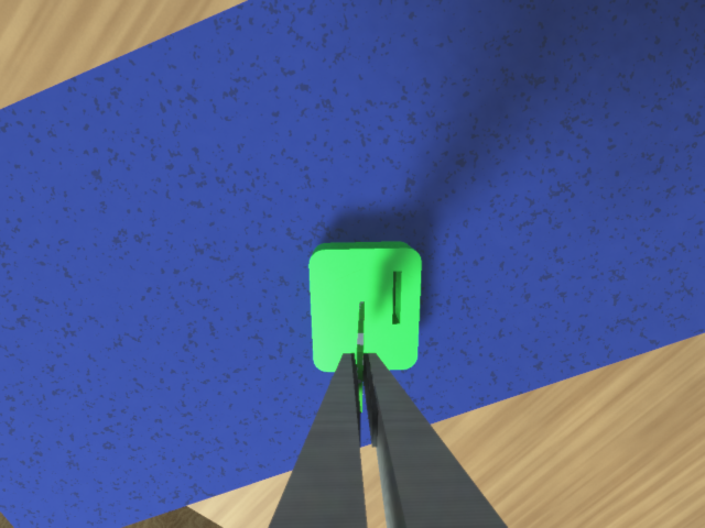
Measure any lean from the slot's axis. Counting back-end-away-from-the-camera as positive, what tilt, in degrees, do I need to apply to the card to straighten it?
-5 degrees

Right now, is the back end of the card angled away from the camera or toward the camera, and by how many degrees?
Away from the camera, 5 degrees

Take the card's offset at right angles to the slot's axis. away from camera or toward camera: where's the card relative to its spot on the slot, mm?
away from camera, 1.8 mm

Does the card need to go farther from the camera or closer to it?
Closer to the camera, by 1.8 mm.

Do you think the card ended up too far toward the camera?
No

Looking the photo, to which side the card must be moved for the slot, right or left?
Right

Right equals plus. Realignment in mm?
18.5 mm

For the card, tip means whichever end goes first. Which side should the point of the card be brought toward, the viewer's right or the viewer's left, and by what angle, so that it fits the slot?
The viewer's left, 8°
